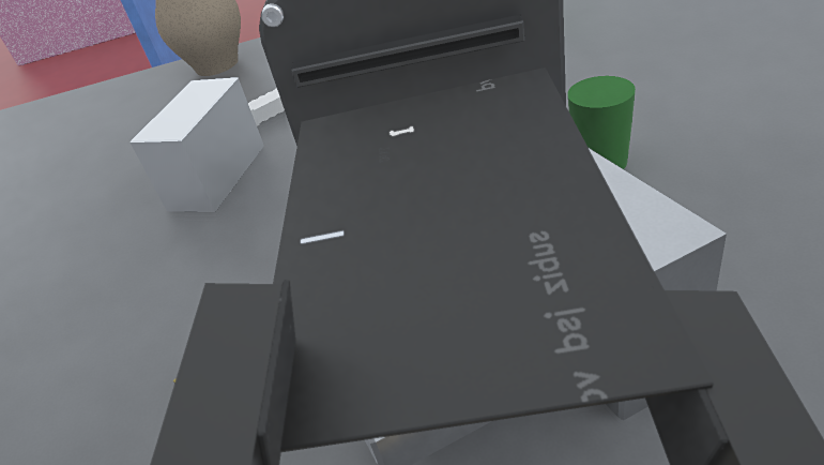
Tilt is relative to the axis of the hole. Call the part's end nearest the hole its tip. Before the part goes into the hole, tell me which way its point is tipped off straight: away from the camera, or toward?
Away
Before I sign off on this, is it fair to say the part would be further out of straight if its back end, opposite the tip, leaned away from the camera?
No
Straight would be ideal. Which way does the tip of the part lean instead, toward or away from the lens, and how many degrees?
Away from the lens, 1.8°
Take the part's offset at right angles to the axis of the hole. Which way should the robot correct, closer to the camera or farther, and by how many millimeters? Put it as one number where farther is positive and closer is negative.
+0.9 mm
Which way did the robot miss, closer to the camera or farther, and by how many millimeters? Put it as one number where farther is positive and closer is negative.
-0.9 mm
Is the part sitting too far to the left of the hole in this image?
No
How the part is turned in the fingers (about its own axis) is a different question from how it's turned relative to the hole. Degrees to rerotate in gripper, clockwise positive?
+14.0°
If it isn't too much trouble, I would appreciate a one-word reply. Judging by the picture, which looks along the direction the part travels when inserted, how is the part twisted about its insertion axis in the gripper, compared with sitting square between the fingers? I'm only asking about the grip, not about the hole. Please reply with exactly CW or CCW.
CCW
